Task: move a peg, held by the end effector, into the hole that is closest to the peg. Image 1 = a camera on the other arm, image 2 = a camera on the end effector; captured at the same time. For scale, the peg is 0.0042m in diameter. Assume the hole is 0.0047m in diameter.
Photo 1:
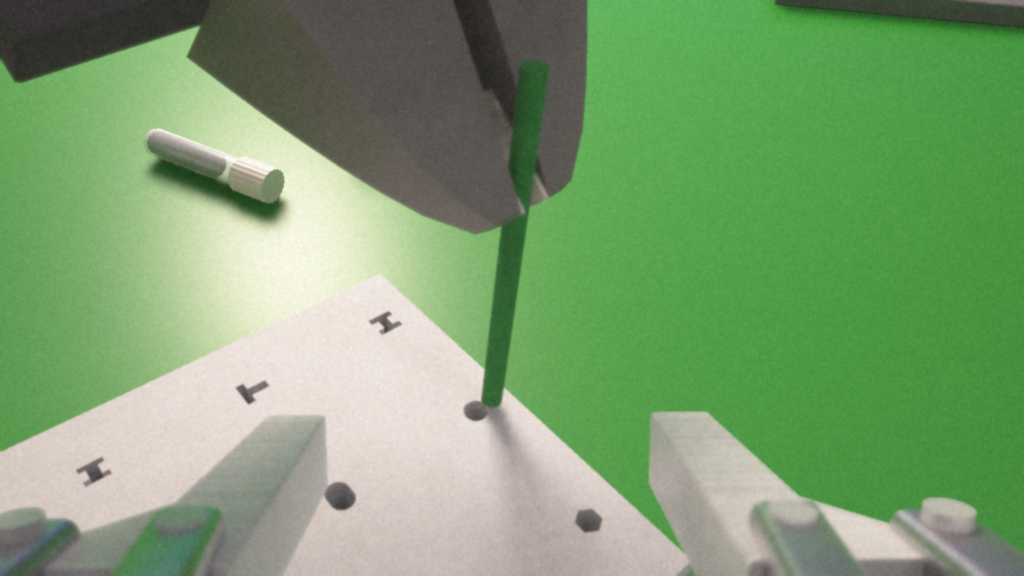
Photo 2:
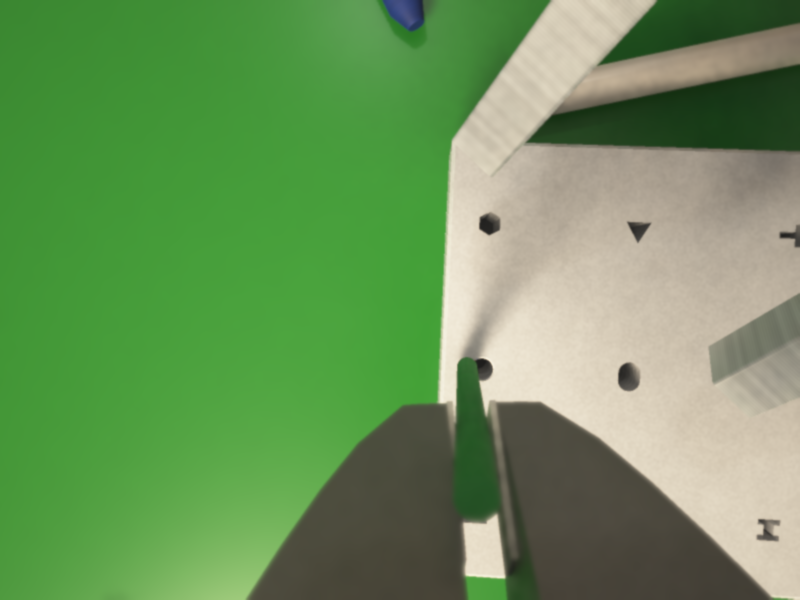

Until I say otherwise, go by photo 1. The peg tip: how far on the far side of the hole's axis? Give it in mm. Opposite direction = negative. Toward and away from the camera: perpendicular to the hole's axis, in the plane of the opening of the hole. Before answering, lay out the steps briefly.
Tip at (491, 399), hole at (476, 411)
Gap along the axis ≈ 1.4 mm
Pushed straight in, it lands at (491, 404)
Its miss has a component of 7.6 px further from the camera
Scale that way ≈ 4.01 px/mm
Offset = 7.6 / 4.01 = 1.9 mm
Answer: 1.9

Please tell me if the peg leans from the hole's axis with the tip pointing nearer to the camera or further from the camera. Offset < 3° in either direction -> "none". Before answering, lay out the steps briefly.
Tip at (491, 399)
50 mm back along its center line: (520, 179)
If it were straight, that would be at (507, 185)
The difference has a component of 7.3 px further from the camera
At about 3.7 px/mm, that's 7.3 / 3.7 = 2.0 mm
Its tail end leans asin(2.0 / 50) = 2° that way, so its tip points nearer to the camera
Answer: none

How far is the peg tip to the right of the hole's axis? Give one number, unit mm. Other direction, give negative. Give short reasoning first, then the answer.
Tip at (491, 399), hole at (476, 411)
Gap along the axis ≈ 1.4 mm
Pushed straight in, it lands at (491, 404)
Its miss has a component of 14.7 px to the right
Scale that way ≈ 5.15 px/mm
Offset = 14.7 / 5.15 = 2.9 mm
Answer: 2.9

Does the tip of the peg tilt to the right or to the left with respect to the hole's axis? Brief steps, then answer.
Tip at (491, 399)
50 mm back along its center line: (520, 179)
If it were straight, that would be at (507, 185)
The difference has a component of 12.2 px to the right
At about 6.54 px/mm, that's 12.2 / 6.54 = 1.9 mm
Its tail end leans asin(1.9 / 50) = 2° that way, so its tip points to the left
Answer: Left
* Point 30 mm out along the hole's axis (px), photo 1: (482, 296)
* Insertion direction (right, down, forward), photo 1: [-0.06, 0.74, 0.67]
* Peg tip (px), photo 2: (466, 366)
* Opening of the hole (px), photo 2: (482, 369)
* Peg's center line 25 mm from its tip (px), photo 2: (468, 392)
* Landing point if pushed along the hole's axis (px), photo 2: (466, 365)
